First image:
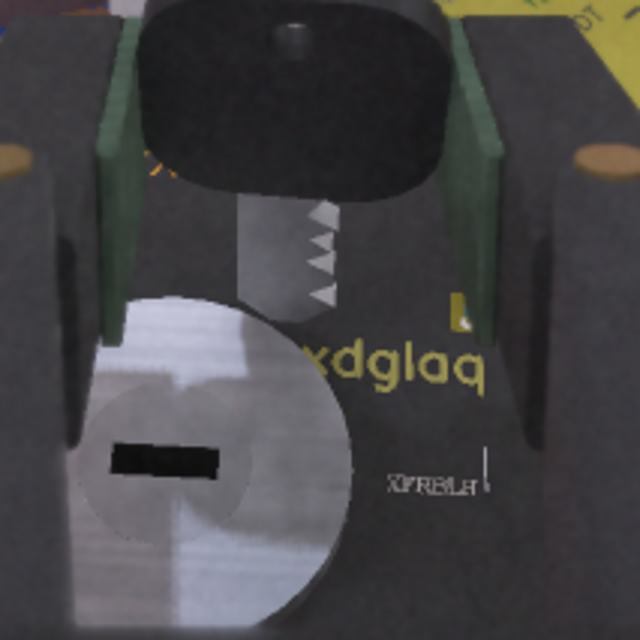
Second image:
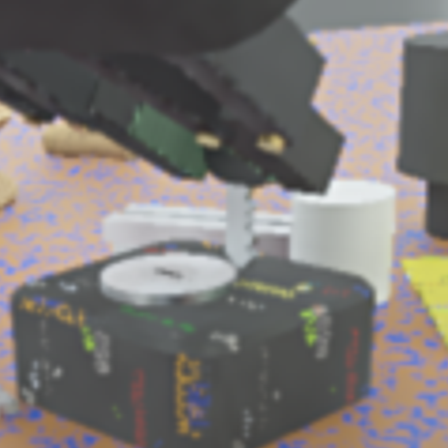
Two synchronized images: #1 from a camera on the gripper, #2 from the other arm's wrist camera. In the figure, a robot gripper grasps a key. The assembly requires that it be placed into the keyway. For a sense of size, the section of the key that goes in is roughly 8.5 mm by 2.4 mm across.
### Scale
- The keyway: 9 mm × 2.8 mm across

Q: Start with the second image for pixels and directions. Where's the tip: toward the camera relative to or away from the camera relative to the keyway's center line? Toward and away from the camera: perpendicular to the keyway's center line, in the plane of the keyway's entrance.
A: away

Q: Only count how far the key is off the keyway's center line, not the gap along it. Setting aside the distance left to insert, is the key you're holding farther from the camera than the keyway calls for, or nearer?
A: Farther

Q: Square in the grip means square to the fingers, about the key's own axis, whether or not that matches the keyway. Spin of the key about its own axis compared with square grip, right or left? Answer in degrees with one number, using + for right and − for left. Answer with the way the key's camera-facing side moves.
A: -6

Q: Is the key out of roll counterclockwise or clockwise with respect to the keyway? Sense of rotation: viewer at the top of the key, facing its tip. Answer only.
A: clockwise

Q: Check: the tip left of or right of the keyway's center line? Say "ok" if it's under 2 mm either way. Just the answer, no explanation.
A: right

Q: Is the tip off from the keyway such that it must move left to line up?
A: yes

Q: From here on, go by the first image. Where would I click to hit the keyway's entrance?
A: [165, 461]

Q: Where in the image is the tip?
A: [286, 310]

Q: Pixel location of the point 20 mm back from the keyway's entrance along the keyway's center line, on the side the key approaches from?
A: [160, 338]

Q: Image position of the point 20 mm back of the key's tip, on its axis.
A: [290, 171]

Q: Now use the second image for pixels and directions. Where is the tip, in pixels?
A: [242, 265]

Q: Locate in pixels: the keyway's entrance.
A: [168, 273]

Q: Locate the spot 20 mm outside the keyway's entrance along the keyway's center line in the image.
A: [166, 187]

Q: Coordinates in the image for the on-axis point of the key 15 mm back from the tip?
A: [243, 201]

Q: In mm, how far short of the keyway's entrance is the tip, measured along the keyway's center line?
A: 0.2 mm

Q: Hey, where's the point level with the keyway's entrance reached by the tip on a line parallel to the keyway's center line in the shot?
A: [242, 266]

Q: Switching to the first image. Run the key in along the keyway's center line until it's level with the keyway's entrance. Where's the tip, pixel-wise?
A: [286, 311]

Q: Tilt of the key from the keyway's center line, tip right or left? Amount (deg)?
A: 1° right

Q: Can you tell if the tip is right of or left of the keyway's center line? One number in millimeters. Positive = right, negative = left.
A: 10.2

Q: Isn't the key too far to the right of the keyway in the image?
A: Yes

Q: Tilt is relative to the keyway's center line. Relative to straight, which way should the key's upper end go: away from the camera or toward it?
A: Its upper end should go toward the camera.
